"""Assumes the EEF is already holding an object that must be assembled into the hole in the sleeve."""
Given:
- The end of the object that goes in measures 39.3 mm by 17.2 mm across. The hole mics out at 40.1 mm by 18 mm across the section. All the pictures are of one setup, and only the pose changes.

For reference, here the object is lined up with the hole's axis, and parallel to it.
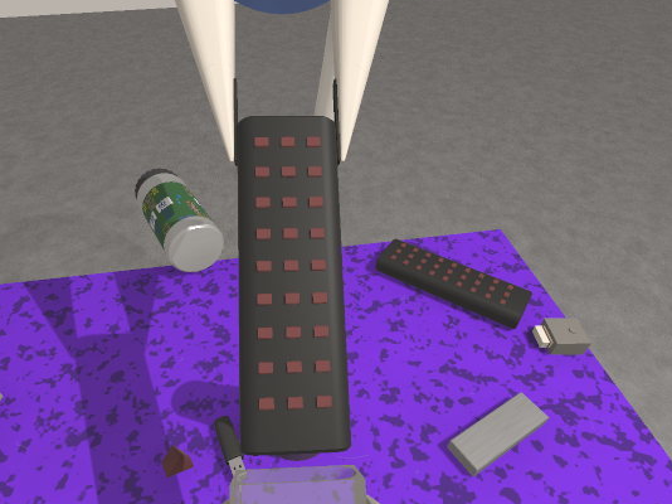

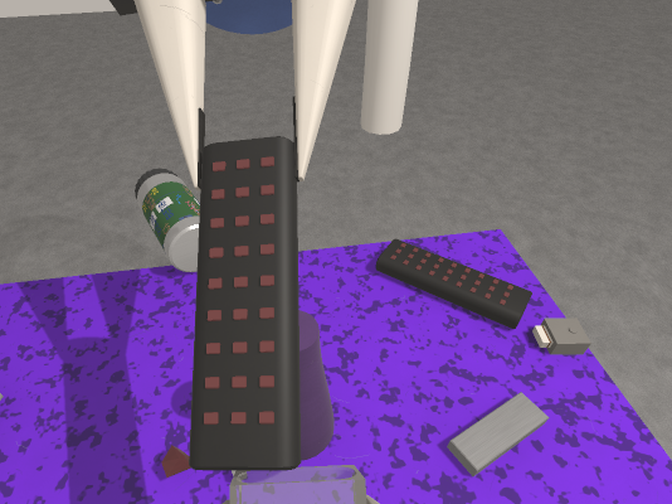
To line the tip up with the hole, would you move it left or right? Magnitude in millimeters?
18.0 mm right

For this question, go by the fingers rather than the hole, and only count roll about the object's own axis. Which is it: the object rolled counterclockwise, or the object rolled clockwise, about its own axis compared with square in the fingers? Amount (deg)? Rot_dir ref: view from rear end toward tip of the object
0.0°

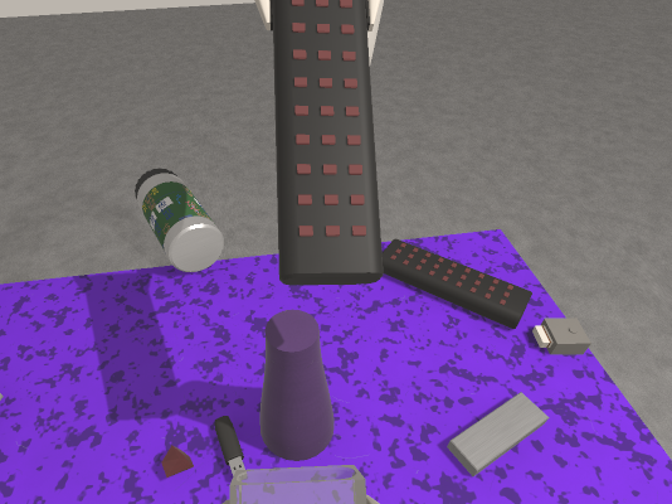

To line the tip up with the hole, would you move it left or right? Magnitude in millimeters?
15.2 mm left

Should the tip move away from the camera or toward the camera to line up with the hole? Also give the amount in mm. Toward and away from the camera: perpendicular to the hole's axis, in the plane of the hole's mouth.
1.0 mm toward

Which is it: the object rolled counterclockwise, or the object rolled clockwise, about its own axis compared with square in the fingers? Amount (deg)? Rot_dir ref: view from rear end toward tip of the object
1.8° counterclockwise
